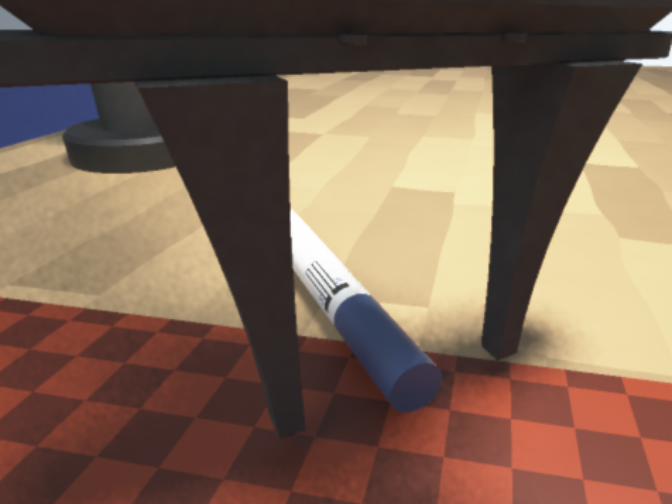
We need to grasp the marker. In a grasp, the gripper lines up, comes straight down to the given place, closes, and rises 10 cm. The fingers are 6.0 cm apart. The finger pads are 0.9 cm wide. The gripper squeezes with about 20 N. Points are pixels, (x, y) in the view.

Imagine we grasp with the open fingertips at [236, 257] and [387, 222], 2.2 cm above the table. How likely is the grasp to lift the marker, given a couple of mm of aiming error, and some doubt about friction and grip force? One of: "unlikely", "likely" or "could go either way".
unlikely
